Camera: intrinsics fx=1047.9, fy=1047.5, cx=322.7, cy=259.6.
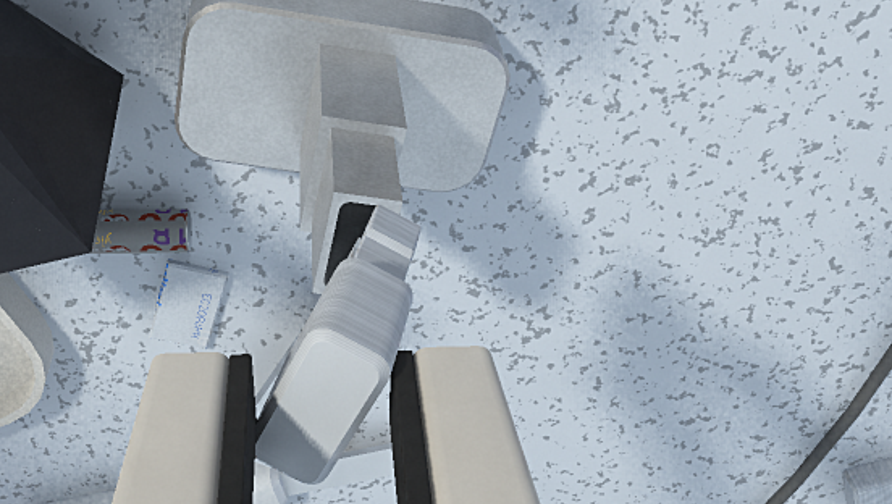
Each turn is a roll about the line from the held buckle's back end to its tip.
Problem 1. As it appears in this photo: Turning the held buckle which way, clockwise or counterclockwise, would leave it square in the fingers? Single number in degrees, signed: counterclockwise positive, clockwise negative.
+26.4

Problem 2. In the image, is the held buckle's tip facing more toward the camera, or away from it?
away

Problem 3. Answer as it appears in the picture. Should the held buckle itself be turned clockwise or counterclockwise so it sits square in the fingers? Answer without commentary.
counterclockwise
